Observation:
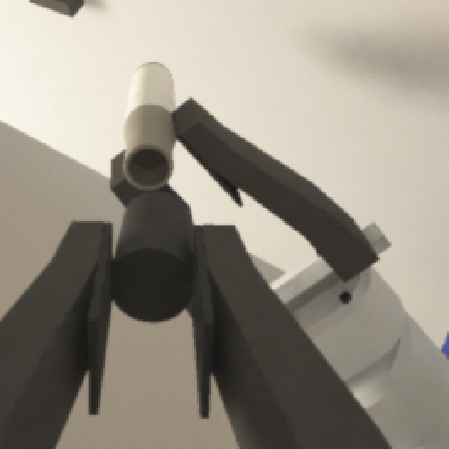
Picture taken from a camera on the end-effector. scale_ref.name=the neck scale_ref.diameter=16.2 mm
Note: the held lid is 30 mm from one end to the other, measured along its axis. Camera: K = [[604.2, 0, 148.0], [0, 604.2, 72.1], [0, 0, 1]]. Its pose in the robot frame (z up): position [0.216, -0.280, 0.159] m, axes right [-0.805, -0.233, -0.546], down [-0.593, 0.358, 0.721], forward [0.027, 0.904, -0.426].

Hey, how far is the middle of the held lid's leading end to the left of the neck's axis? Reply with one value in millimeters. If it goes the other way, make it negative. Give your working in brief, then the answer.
Leading end at [157, 223], neck at [148, 167]
Gap along the axis ≈ 27.8 mm
Pushed straight on, it lands at [158, 181]
Its miss has a component of 10.1 px right
Scale that way ≈ 3.09 px/mm
Offset = 10.1 / 3.09 = 3.3 mm
Final answer: -3.3

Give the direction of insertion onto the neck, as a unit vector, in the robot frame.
[0.16, 0.78, -0.61]

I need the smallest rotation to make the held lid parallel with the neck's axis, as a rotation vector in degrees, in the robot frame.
[1, -2, -2]

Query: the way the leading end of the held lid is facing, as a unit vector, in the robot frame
[0.12, 0.77, -0.63]

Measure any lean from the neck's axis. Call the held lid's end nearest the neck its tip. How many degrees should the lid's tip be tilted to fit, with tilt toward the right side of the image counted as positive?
-3°

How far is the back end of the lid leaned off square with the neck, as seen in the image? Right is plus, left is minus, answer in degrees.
-3°

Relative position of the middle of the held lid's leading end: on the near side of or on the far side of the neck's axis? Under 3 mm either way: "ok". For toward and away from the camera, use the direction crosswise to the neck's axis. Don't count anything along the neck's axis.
Far side

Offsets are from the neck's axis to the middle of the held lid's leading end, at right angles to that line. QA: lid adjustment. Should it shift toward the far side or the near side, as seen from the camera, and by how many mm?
Near side, 4.6 mm

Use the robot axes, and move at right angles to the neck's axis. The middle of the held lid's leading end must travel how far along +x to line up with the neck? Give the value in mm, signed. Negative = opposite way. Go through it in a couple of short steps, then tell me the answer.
Move right ≈ -3.3 mm, along [-0.82, -0.23, -0.52]
Move to the far side ≈ -4.6 mm, along [-0.55, 0.58, 0.60]
x: -3.3 × -0.82 + -4.6 × -0.55 = 5.2 mm
Final answer: 5.2
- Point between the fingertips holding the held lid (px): [152, 262]
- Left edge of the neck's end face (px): [123, 166]
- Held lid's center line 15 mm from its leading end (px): [154, 252]
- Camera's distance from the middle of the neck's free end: 19.7 cm
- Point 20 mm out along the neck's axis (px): [147, 195]
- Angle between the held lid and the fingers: 3°
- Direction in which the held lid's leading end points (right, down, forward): [0.07, -0.25, 0.97]
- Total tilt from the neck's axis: 3°
